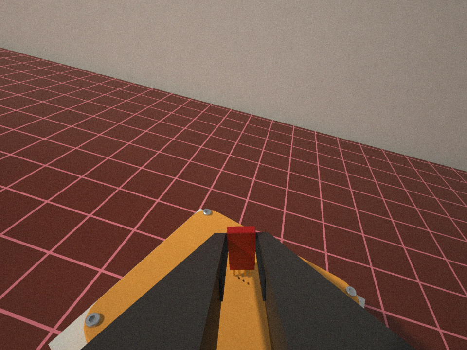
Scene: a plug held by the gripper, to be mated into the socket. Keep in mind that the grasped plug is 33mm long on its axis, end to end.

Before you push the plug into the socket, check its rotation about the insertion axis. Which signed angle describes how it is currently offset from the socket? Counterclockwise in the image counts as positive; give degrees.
+29.4°
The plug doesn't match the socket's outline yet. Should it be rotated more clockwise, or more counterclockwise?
It should be rotated more clockwise.
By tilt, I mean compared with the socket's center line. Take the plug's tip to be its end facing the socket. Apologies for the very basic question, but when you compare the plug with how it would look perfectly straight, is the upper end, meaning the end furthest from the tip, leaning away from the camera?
No
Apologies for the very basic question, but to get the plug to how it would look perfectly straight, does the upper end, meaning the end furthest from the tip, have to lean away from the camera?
Yes
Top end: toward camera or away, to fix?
away
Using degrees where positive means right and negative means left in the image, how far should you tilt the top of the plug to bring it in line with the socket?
10.4°
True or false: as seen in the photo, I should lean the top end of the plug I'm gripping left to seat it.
False
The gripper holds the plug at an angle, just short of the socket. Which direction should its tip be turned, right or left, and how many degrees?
Left, 10.4 degrees
